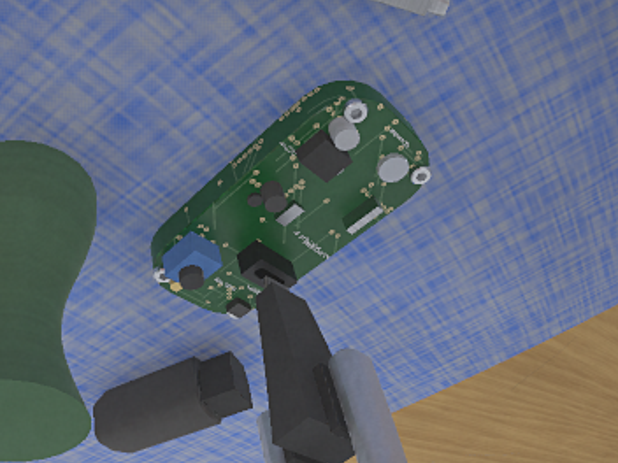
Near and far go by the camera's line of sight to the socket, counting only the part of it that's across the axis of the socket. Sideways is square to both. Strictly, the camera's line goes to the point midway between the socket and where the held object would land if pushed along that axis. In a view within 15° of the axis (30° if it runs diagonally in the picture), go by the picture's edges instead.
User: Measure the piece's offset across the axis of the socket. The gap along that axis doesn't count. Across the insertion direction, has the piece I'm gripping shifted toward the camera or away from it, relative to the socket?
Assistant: It has shifted away from the camera.
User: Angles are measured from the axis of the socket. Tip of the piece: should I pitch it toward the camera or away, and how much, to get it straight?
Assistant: Toward, 7°
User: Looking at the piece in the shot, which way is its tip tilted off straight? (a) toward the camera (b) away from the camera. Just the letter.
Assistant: b
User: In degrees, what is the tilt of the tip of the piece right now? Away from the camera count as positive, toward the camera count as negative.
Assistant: +7°
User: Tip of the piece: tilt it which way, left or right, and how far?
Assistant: 2° to the right
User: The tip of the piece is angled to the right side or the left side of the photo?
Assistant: It is angled to the left side.
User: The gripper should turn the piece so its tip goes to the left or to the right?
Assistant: So the tip goes to the right.
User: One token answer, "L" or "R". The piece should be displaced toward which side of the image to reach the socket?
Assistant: L
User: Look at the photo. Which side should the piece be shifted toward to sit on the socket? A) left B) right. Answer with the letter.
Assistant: A
